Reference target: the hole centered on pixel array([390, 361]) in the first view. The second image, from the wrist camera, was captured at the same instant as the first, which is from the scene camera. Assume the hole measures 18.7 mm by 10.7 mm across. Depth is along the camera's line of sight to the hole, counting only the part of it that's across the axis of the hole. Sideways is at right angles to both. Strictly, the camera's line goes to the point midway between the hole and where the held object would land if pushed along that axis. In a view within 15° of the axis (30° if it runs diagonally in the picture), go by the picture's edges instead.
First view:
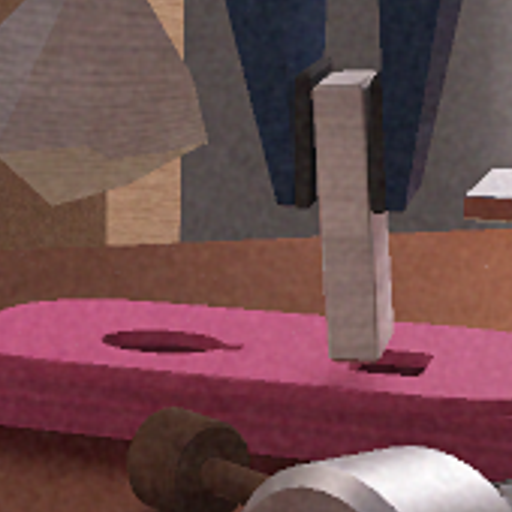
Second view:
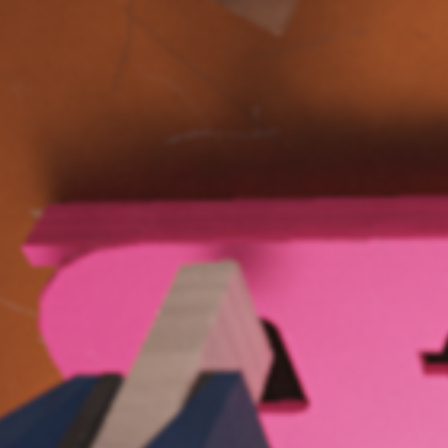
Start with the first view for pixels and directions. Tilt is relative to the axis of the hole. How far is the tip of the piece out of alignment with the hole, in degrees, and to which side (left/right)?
4.4 degrees, right
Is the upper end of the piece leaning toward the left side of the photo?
Yes
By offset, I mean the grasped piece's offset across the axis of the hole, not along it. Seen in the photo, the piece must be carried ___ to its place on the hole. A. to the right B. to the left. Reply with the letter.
A
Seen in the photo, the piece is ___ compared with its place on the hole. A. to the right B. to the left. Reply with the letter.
B
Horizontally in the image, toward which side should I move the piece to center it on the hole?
The right.
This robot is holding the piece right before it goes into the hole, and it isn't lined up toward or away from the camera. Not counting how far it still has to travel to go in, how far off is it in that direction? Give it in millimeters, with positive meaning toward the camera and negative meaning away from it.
+14 mm
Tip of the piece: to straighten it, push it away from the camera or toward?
Toward
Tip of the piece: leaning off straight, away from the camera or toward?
Away
